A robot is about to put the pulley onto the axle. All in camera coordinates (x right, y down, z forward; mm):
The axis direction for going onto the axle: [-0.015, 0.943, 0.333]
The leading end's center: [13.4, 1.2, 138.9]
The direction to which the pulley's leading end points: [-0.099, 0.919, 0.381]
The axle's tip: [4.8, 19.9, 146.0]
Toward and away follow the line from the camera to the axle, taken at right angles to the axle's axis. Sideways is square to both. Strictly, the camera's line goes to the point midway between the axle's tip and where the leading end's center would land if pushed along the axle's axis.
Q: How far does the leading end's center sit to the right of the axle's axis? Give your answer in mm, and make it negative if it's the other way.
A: 8.3

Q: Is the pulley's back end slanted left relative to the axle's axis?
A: no

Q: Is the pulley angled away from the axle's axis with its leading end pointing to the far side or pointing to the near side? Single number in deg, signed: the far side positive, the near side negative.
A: 3
